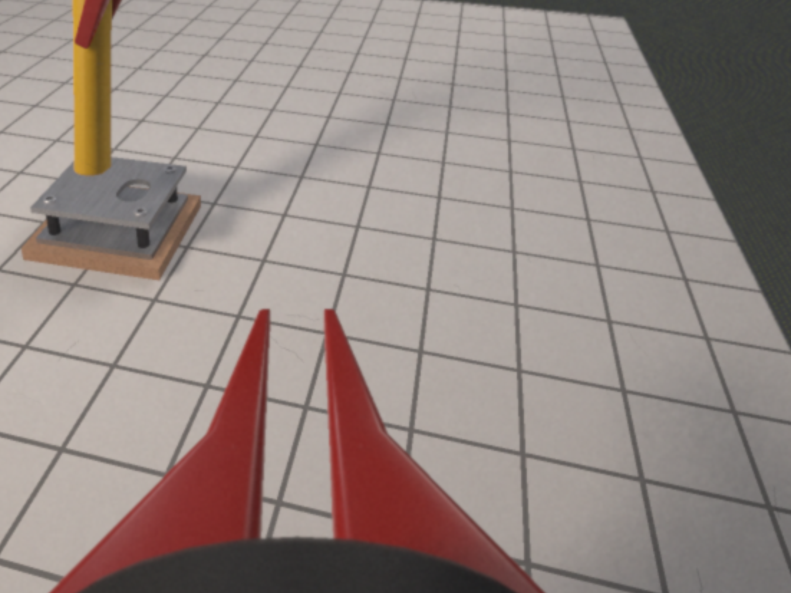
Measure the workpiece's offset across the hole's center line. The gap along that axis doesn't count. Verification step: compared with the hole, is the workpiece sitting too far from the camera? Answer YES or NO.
NO
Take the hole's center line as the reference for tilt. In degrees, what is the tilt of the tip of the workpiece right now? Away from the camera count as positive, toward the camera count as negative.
-14°
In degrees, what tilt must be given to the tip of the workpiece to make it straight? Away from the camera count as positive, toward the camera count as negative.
+14°
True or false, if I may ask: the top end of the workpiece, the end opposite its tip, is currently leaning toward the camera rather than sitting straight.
False
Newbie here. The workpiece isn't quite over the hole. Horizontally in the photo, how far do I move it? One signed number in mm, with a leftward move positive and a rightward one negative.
-15 mm
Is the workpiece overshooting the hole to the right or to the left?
left
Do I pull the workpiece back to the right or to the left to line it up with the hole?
right
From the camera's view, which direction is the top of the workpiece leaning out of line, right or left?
Right
